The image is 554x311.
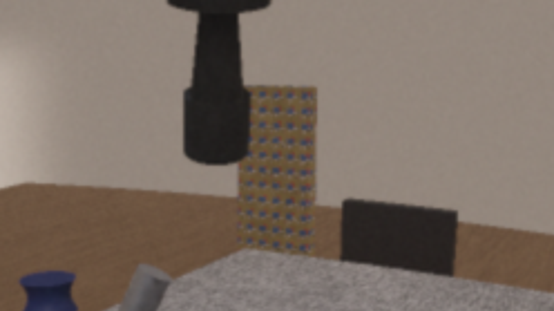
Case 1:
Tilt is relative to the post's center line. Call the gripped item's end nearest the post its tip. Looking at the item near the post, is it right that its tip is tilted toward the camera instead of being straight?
No
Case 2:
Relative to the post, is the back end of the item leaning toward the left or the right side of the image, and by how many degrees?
Toward the left side, 22.2 degrees
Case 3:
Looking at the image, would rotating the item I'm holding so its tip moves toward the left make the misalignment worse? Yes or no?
No
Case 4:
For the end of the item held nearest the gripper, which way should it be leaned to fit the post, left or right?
right
